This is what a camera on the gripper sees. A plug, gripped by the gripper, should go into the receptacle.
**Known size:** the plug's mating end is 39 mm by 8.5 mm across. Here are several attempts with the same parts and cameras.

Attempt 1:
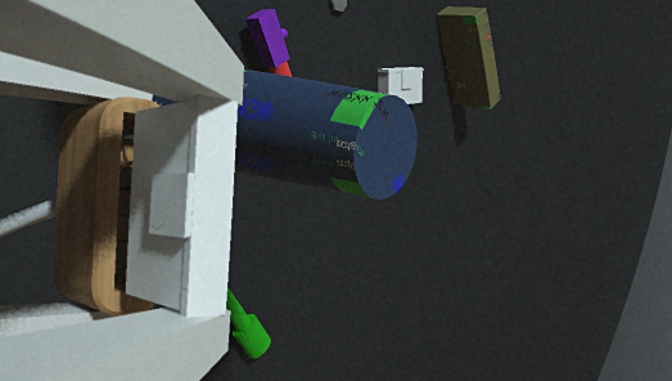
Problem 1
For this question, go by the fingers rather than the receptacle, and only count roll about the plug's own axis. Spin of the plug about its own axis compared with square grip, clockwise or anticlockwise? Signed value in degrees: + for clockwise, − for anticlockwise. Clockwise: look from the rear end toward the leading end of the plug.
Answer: 0.0
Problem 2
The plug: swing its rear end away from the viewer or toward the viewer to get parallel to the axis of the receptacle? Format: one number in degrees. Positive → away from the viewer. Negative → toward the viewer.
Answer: 0.0
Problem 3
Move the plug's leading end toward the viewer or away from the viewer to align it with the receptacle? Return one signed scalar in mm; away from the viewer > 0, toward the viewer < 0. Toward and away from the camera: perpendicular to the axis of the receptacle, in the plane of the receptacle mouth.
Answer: 0.0
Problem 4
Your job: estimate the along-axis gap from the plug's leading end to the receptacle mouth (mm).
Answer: 4.5

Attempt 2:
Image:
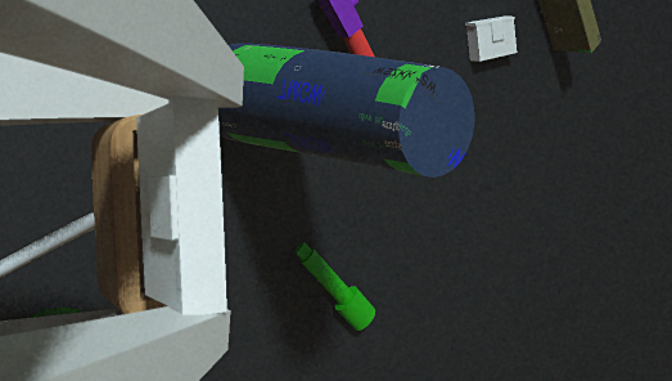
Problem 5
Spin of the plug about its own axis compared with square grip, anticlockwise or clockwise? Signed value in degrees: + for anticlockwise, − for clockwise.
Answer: 6.0
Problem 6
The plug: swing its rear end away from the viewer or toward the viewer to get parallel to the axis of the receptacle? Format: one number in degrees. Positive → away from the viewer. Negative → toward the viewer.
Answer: -0.3
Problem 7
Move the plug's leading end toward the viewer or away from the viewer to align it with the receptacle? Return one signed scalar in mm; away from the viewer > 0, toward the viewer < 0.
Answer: 2.0
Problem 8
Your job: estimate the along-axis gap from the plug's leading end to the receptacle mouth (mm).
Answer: 7.1

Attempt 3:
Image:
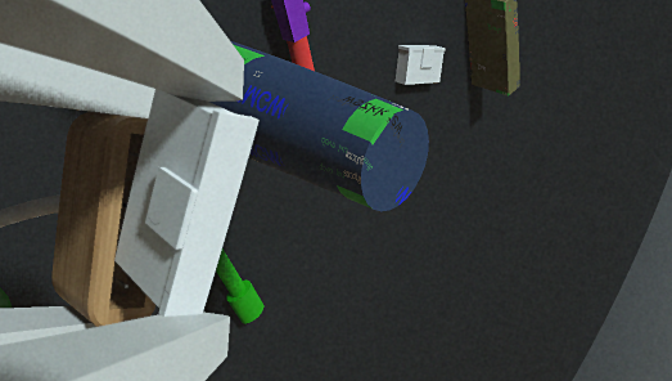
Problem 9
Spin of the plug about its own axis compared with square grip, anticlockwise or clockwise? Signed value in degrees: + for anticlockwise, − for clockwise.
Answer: -0.4
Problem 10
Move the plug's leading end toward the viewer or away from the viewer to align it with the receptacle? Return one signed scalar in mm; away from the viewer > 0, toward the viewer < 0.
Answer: 3.2
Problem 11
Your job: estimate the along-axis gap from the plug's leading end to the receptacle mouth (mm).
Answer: 3.9

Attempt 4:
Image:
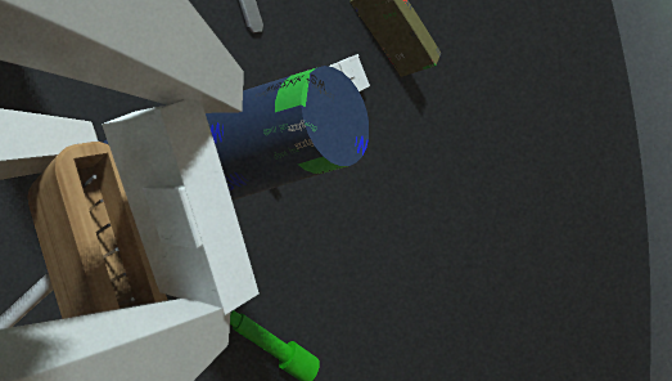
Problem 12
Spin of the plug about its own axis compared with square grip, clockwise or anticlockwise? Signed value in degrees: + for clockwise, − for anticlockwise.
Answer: -24.8
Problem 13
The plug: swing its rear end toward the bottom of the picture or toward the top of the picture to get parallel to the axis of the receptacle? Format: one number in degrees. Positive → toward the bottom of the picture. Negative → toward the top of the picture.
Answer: -18.1
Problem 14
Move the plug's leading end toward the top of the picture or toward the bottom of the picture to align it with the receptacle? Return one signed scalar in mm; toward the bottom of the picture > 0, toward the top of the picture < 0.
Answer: 4.4
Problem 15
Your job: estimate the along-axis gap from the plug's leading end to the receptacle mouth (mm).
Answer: 12.0

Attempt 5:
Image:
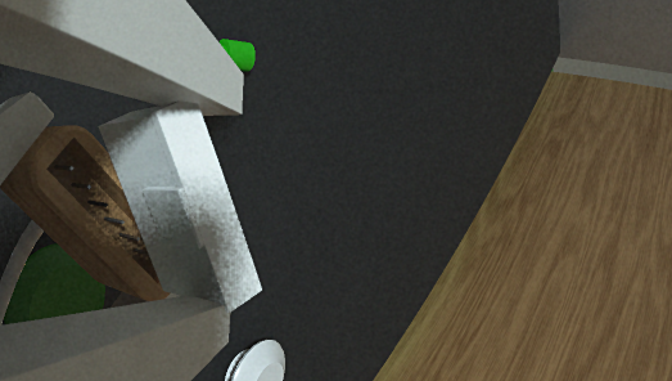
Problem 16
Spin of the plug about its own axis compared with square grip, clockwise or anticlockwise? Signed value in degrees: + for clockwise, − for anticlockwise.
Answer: -27.7
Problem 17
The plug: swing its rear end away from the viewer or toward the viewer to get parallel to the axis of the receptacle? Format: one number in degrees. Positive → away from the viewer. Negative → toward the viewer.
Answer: 4.1
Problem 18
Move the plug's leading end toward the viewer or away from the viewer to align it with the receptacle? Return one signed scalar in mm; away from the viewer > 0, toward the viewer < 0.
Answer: -2.5
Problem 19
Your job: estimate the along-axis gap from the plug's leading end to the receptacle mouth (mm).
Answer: 6.8

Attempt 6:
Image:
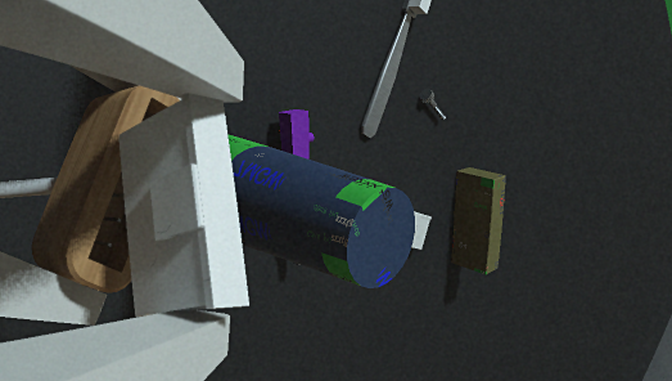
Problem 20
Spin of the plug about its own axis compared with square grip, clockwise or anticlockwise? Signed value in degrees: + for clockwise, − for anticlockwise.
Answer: 0.9
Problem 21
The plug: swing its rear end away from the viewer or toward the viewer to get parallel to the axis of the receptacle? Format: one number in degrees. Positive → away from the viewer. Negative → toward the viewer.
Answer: -6.8
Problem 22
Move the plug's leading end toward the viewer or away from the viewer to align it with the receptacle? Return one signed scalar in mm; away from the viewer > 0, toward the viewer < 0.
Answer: 2.7
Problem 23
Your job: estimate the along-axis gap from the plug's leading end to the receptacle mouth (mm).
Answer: 8.1

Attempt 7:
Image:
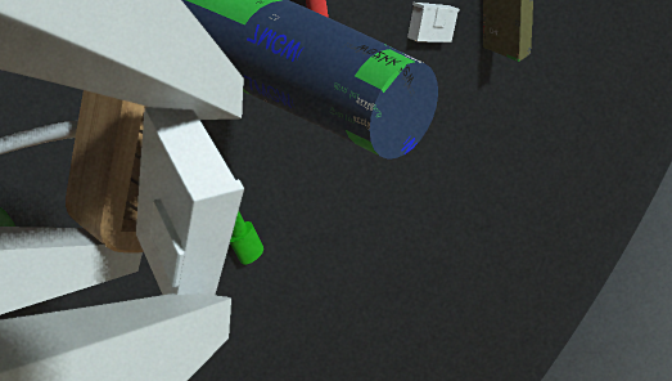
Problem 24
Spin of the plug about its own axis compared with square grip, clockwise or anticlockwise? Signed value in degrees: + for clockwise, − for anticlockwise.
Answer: -24.4
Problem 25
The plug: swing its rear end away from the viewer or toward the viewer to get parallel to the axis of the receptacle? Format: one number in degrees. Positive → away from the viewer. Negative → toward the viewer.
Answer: -12.1
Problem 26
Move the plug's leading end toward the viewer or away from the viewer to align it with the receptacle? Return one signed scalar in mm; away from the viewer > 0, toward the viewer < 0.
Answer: 4.8
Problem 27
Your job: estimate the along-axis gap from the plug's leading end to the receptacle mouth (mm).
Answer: 13.1
